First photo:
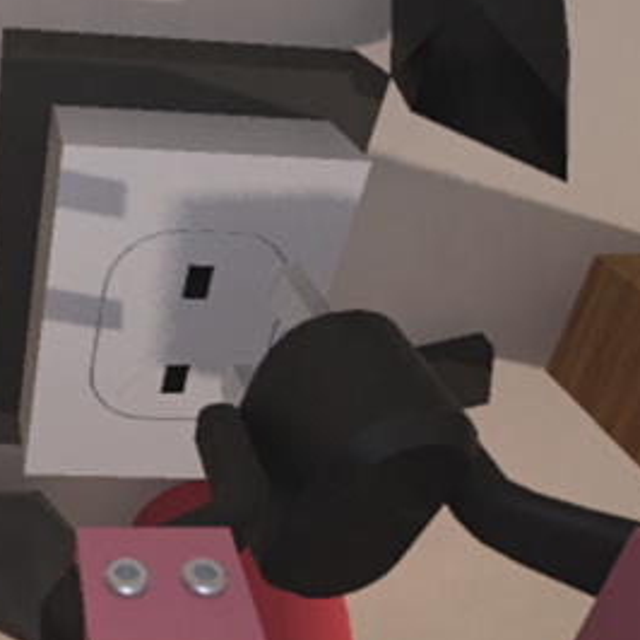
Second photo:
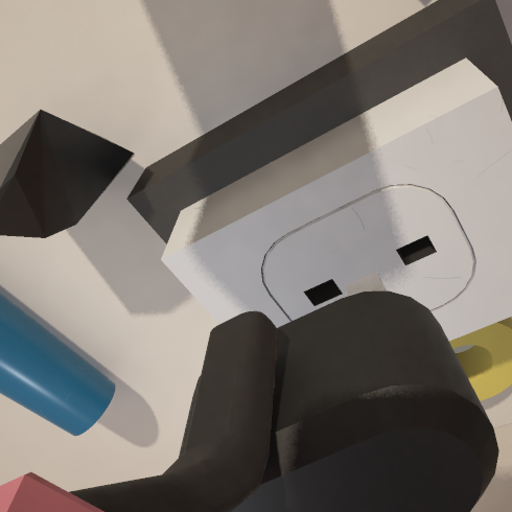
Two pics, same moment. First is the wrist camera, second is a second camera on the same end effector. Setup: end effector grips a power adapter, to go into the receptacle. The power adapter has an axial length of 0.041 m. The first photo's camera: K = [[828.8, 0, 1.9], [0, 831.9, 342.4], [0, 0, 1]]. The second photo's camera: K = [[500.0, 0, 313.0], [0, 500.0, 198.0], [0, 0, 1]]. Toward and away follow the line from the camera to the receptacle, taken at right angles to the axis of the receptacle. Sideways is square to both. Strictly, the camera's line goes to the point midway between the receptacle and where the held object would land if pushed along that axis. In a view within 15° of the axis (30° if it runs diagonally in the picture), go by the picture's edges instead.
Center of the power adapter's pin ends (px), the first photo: x=255, y=328
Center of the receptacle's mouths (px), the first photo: x=186, y=332
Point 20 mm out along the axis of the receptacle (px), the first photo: x=212, y=398
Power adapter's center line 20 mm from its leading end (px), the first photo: x=305, y=413
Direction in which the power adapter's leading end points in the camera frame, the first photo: [-0.16, -0.66, 0.73]
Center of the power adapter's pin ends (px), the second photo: x=312, y=310
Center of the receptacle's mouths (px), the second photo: x=368, y=272
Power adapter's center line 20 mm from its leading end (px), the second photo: x=319, y=383
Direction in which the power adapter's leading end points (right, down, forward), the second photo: [-0.06, -0.34, 0.94]
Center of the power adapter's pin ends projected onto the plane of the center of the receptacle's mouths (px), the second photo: x=311, y=267
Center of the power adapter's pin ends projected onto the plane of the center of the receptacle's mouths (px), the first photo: x=235, y=289

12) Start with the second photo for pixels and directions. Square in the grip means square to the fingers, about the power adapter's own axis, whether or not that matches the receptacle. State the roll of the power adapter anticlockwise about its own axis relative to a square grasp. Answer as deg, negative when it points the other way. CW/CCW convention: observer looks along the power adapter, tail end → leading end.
-9

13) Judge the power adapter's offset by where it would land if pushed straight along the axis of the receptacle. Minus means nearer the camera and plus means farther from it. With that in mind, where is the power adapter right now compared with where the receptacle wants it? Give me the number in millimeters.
-2.7 mm

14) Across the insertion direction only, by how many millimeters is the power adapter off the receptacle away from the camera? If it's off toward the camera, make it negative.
-2.7 mm

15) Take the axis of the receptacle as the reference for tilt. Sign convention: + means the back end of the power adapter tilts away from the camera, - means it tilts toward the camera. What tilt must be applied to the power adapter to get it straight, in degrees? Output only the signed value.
+9

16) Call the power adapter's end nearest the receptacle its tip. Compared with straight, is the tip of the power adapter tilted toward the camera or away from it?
The tip is tilted 9° away from the camera.

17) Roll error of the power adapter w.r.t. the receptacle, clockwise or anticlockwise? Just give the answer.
Clockwise

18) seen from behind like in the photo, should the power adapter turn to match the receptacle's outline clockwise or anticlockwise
anticlockwise

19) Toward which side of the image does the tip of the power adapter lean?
Left

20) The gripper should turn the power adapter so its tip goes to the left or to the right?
So the tip goes to the right.
